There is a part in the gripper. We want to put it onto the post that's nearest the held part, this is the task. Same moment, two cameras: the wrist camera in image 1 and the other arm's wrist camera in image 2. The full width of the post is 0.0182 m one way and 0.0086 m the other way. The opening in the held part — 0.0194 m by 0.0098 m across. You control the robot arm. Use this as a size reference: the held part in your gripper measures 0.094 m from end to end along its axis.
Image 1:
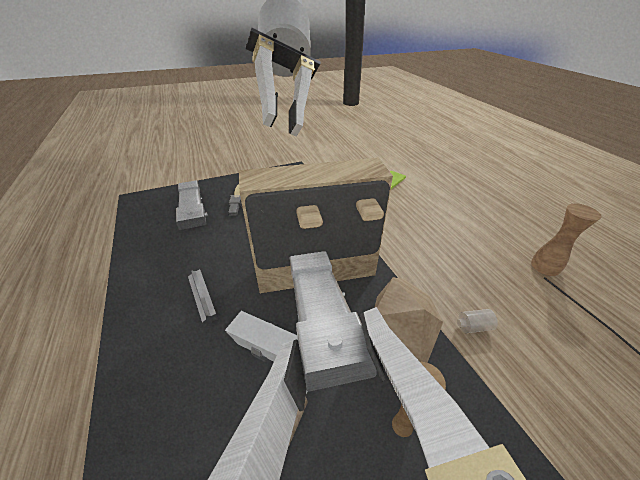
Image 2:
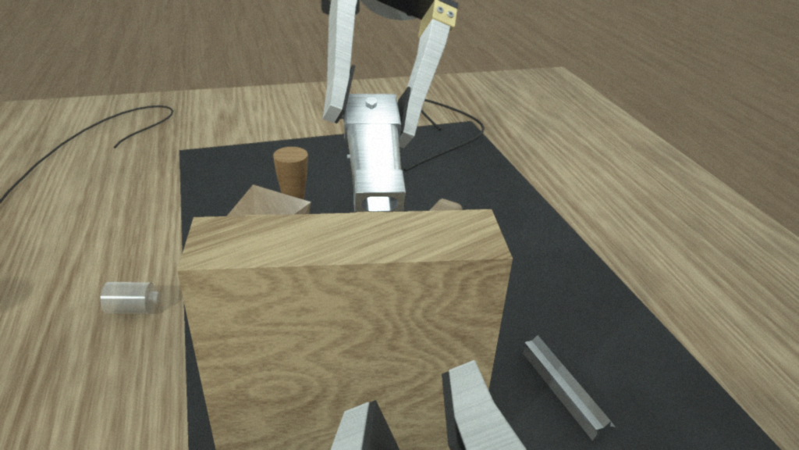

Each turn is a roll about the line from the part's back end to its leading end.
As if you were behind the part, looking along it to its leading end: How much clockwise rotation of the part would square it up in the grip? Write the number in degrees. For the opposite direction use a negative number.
-21
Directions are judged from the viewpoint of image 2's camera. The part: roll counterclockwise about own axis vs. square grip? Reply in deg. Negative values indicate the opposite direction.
21
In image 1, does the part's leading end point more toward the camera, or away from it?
away
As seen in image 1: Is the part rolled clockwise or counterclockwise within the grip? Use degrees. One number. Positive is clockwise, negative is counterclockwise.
21
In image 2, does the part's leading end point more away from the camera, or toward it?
toward
